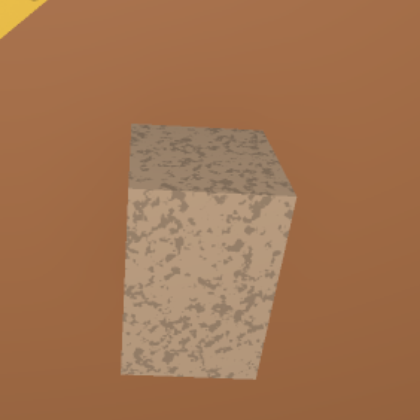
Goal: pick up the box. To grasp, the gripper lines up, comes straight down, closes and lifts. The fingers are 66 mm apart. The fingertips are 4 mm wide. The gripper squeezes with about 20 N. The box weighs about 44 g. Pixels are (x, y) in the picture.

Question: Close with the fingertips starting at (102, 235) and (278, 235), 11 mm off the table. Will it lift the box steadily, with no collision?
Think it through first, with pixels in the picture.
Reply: Way in: clear.
The fingers overlap it by 43 mm from their tips.
Width at the pads: 46 mm
Once gripped, the pads press on it head-on.
Weight: about 44 g
Center of mass: (193, 250), 3 mm horizontally from the middle of where it's gripped
The pads can hold that.
Answer: Yes.
